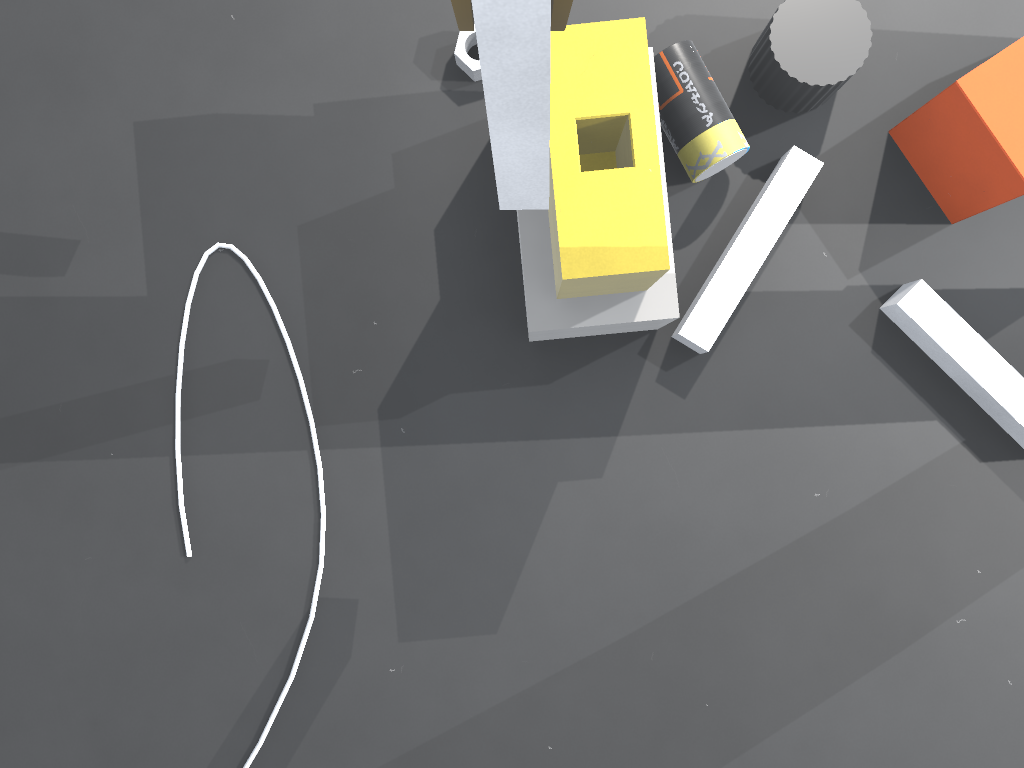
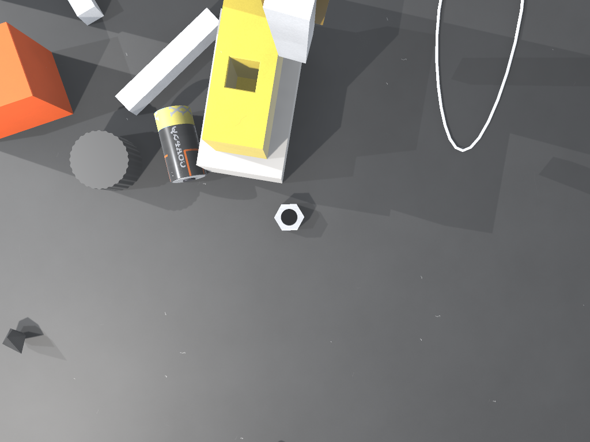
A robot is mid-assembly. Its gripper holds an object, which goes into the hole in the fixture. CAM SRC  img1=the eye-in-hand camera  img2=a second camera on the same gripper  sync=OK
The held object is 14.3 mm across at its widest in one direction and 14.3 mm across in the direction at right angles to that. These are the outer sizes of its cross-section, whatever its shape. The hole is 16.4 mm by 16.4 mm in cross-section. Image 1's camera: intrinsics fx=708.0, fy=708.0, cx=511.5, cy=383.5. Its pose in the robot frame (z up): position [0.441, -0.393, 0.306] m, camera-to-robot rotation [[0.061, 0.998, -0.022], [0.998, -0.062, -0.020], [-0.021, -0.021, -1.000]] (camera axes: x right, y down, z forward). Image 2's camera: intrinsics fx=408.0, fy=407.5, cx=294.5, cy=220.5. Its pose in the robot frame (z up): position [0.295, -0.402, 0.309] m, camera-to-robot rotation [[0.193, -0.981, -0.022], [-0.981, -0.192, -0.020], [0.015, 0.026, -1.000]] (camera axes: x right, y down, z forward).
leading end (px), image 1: [524, 187]
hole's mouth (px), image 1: [604, 142]
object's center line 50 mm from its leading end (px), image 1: [517, 75]
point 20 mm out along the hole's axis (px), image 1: [612, 117]
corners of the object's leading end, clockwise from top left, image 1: [500, 165], [548, 164], [549, 209], [499, 210]
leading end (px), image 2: [295, 45]
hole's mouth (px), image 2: [242, 74]
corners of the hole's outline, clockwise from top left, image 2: [229, 56], [259, 61], [255, 91], [225, 86]
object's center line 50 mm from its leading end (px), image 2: [294, 21]
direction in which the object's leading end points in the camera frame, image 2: [0.01, -0.24, 0.97]
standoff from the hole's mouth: 12.4 mm
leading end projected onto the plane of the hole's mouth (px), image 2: [295, 54]
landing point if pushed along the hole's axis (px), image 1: [524, 199]
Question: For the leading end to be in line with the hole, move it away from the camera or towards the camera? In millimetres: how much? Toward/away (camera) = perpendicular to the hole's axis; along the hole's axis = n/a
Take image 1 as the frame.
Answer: away, 21.3 mm
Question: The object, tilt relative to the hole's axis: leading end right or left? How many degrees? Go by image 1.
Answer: right, 3°
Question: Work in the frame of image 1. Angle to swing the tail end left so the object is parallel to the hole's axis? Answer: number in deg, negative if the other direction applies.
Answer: -3
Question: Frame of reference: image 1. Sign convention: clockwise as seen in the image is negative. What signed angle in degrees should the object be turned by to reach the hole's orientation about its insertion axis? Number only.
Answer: 5
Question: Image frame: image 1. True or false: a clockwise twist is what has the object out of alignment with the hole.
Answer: True
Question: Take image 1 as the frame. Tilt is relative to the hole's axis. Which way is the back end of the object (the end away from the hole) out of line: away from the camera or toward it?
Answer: Away from the camera
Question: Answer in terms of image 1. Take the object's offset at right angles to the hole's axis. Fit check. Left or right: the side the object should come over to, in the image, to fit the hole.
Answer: Right
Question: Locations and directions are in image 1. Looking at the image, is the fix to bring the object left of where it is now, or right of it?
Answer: The fix is to bring it right.
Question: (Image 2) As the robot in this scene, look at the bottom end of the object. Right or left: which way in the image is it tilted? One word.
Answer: right
